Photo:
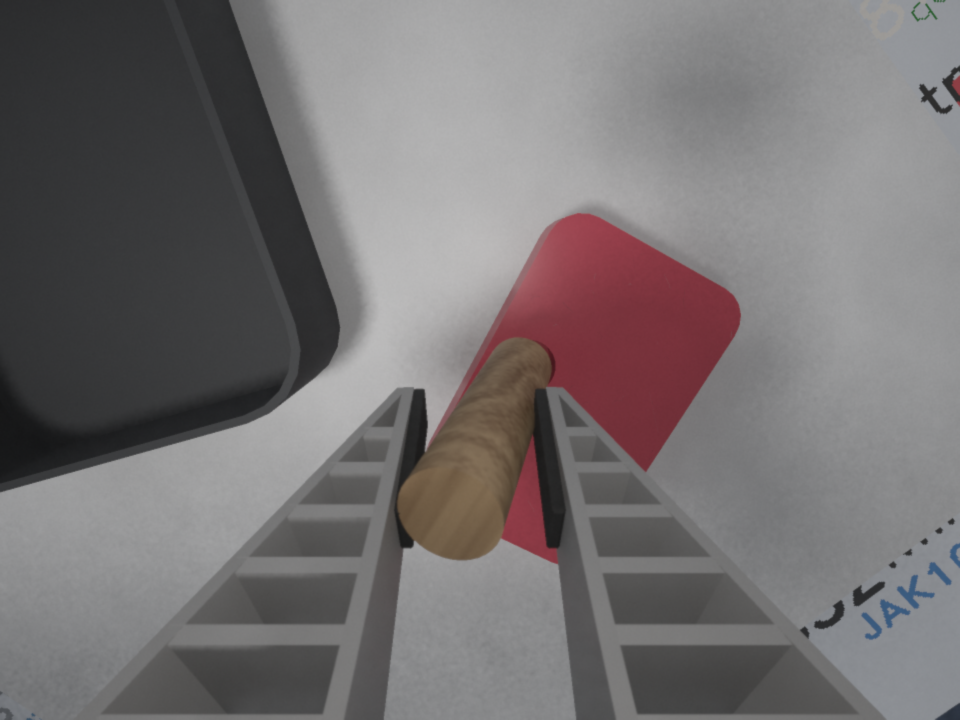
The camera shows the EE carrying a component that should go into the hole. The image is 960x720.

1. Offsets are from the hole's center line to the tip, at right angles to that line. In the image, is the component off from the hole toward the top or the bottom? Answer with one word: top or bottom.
top
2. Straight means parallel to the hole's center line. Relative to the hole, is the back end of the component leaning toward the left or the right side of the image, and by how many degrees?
Toward the left side, 14 degrees
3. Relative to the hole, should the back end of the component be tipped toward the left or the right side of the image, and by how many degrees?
Toward the right side, 14 degrees
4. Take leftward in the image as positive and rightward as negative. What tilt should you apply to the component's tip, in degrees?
14°
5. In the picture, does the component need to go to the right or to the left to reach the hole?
It needs to go to the right.
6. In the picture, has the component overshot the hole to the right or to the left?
It has overshot to the left.
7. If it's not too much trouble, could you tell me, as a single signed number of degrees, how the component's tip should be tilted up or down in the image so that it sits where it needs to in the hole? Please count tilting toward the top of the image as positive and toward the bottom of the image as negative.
-8°
